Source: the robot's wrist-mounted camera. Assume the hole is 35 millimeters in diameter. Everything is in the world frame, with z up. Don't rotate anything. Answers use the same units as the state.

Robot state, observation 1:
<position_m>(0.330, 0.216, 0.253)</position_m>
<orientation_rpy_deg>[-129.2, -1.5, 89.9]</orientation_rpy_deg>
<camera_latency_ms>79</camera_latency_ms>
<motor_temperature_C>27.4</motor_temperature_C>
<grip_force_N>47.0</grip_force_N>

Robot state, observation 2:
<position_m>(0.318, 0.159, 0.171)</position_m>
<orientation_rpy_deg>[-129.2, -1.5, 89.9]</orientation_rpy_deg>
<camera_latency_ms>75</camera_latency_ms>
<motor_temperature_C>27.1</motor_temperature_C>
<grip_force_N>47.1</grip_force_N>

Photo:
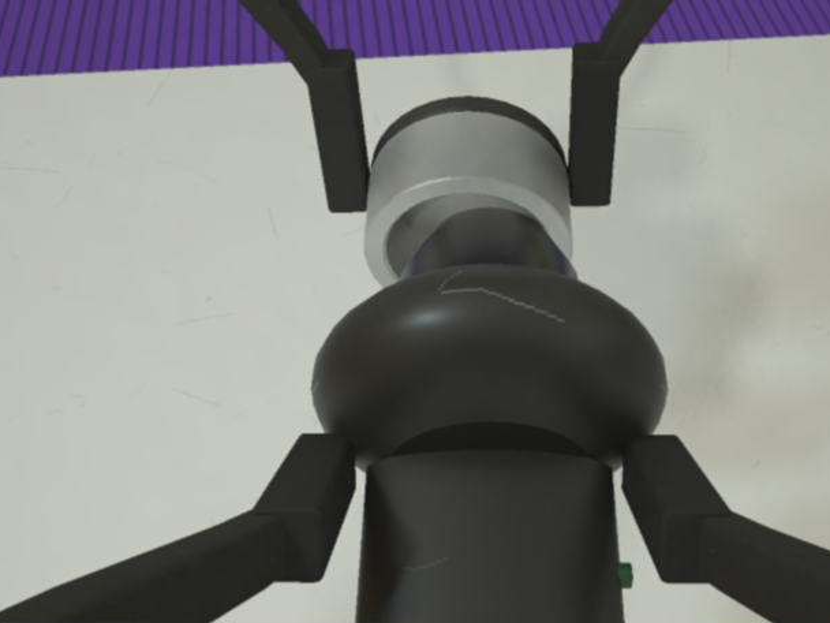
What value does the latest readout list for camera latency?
75 ms

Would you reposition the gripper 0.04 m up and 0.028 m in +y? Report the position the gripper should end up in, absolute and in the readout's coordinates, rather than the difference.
(0.318, 0.187, 0.211)

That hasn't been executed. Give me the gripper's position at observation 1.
(0.330, 0.216, 0.253)
